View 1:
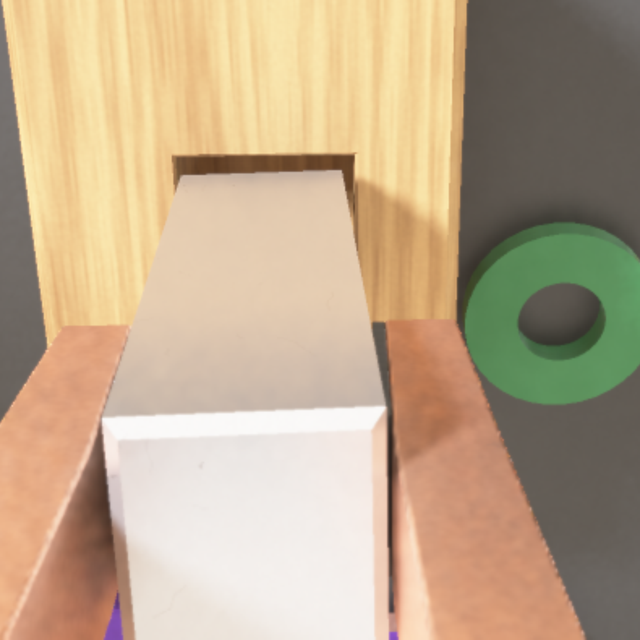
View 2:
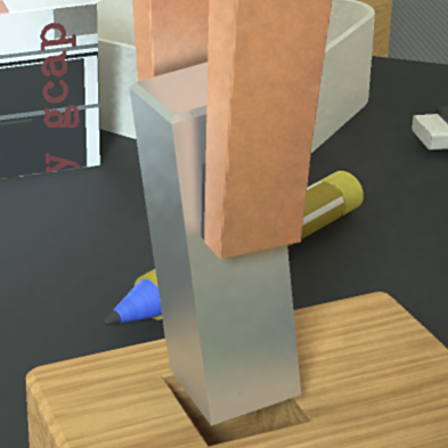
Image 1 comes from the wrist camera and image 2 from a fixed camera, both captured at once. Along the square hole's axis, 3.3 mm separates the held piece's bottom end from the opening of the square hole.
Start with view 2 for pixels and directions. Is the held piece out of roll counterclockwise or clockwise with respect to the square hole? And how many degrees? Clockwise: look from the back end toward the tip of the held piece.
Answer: counterclockwise, 1°
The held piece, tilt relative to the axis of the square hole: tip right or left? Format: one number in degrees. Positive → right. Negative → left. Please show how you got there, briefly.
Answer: Tip at (234, 386)
50 mm back along its center line: (210, 187)
If it were straight, that would be at (239, 186)
The difference has a component of 29.7 px left
At about 5.0 px/mm, that's 29.7 / 5.0 = 5.9 mm
Its back end leans asin(5.9 / 50) = 7° that way, so its tip points right
=> 7
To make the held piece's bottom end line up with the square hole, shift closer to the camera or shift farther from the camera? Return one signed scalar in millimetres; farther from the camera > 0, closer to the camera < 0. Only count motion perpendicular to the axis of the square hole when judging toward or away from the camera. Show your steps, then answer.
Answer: View 2: tip at (234, 386), square hole at (234, 397)
View 1: tip at (265, 246), square hole at (267, 238)
Let g be the gap along the axis, d the offset away from view 2's camera, and s the offset to the right in view 2
s ≈ -0.2 mm
In view 2 it looks 2.3 mm out along the axis: 0.78 g + 0.63 d = 2.3
In view 1 it looks -0.3 mm across the axis (right is positive): 0.95 d - 0.32 s = -0.3
Solving: g = 3.3 mm, d = -0.4 mm
=> 0.4
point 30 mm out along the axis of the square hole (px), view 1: (253, 345)
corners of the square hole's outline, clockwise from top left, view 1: (174, 157), (354, 155), (355, 314), (186, 316)
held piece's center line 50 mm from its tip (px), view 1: (257, 410)
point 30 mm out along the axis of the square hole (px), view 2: (238, 282)
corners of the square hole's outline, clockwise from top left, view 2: (162, 376), (258, 354), (311, 419), (208, 445)
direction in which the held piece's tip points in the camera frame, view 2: [0.18, 0.92, 0.36]
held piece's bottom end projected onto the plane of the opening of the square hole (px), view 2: (233, 398)
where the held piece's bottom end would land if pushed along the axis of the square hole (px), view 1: (266, 236)
